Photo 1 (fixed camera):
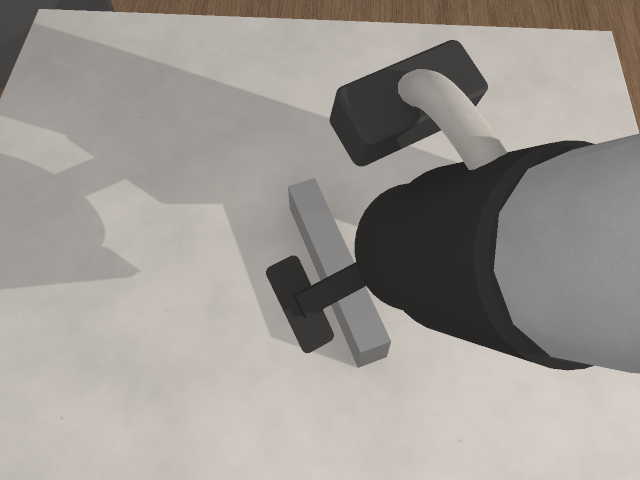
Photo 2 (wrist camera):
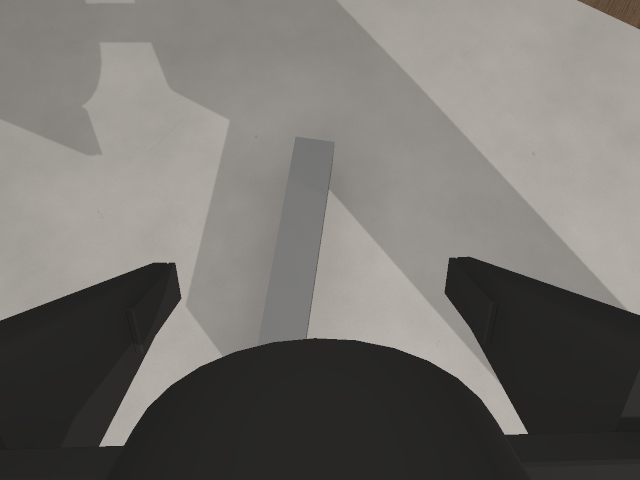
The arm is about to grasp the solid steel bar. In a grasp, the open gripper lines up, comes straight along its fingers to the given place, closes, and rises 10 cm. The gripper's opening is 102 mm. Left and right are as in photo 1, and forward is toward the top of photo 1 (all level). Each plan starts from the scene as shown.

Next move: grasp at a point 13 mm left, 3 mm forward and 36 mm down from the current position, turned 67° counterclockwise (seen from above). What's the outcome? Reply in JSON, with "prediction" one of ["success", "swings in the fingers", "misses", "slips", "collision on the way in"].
{"prediction": "collision on the way in"}

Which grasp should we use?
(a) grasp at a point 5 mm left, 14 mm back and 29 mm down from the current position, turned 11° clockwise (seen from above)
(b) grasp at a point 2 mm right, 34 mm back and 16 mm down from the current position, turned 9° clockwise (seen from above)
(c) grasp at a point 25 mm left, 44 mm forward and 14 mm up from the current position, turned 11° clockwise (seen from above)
(a)

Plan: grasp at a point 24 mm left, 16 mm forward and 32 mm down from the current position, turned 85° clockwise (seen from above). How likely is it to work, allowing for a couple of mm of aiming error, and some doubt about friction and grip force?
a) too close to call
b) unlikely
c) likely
b

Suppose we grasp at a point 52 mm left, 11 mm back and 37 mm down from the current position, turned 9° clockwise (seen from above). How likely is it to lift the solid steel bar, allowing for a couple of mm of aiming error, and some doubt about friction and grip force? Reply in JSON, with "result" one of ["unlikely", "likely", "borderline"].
{"result": "borderline"}

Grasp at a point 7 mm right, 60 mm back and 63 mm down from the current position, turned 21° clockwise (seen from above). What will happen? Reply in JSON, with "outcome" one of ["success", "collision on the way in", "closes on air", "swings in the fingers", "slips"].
{"outcome": "collision on the way in"}

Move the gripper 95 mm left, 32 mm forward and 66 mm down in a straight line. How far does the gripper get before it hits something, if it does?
About 77 mm
